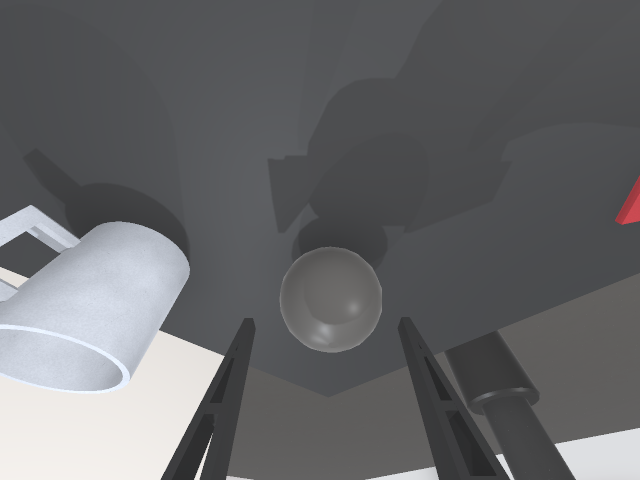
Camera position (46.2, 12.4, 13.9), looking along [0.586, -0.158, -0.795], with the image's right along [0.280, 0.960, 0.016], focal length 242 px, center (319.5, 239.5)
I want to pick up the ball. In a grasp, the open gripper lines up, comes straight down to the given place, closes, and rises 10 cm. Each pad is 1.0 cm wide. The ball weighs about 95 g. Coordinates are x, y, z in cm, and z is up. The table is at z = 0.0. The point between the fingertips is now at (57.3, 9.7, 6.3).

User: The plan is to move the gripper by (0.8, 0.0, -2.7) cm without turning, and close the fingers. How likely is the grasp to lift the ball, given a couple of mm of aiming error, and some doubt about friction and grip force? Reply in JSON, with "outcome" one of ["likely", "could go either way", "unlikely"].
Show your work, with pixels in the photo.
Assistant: Open fingertips: (268, 294) and (389, 293)
Their height above the table: 3.6 cm
Way in: clear.
The fingers overlap it by 3.1 cm from their tips.
Width at the pads: 6.6 cm
Once gripped, the pads press on it about 15° from head-on.
Weight: about 95 g
Center of mass: (330, 296), 0.6 cm horizontally from the middle of where it's gripped
The pads can hold that.
Answer: {"outcome": "likely"}

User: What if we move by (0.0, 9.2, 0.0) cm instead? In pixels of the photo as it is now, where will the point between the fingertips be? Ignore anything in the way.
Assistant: (514, 288)

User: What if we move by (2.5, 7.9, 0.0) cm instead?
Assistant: (479, 323)

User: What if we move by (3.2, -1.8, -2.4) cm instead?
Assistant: (313, 323)

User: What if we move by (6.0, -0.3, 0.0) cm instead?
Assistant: (346, 372)
